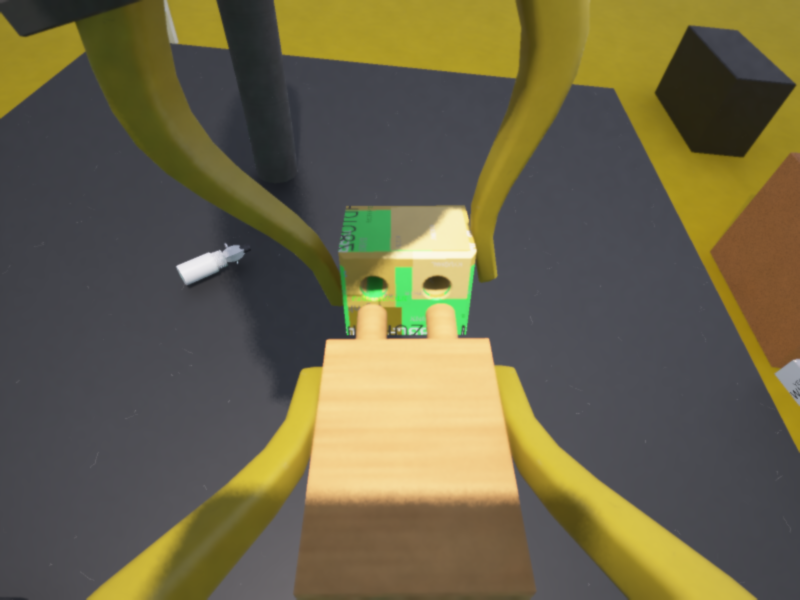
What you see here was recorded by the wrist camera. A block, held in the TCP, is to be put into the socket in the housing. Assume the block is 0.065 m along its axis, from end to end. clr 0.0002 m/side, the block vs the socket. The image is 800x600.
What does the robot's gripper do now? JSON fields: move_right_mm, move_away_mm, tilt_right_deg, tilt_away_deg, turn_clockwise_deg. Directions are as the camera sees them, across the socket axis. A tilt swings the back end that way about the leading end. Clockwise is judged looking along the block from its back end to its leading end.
{"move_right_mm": -0.1, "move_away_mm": 0.0, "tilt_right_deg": 0, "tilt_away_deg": -6, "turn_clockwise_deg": 0}

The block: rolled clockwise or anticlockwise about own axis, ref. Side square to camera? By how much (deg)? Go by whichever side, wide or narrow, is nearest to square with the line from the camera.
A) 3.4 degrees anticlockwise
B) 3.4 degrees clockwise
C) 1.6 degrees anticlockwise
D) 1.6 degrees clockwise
D

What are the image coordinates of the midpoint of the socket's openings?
(405, 288)

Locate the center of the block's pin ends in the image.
(406, 312)

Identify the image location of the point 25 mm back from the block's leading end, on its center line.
(408, 394)

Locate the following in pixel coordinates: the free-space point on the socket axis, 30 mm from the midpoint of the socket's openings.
(407, 368)

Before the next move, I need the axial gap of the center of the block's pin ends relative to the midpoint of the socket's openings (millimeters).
10.5 mm

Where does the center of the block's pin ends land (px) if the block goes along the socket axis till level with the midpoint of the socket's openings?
(405, 287)

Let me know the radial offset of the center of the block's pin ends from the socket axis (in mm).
0.1 mm
